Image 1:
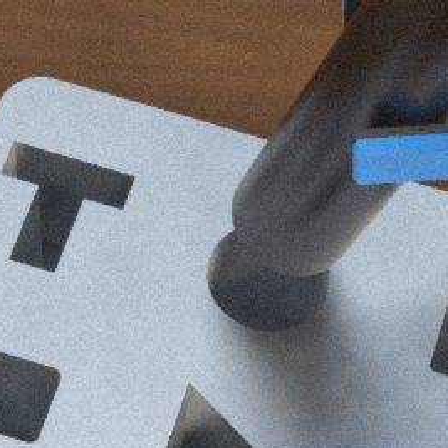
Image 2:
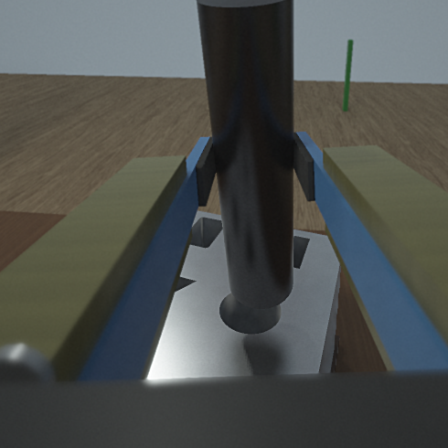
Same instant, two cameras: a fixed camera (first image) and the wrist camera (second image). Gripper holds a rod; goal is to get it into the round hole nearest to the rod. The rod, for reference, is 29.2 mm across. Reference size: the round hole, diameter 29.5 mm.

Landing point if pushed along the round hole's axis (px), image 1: (284, 258)
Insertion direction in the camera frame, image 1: [-0.01, 0.41, 0.91]
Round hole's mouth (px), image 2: (250, 309)
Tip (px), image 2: (260, 279)

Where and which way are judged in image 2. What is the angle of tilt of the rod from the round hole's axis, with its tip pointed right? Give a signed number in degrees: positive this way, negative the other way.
3
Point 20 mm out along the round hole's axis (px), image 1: (275, 235)

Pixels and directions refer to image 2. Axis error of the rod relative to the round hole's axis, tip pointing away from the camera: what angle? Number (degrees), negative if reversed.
14

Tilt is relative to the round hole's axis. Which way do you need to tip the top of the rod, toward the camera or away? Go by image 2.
away
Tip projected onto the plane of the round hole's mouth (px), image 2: (260, 316)
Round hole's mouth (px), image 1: (268, 275)
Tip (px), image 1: (291, 218)
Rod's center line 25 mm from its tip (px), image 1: (328, 170)

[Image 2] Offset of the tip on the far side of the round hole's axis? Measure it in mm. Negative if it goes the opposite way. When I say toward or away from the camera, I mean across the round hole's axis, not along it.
-4
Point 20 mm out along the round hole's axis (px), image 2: (250, 273)
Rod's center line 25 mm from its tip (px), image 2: (258, 239)
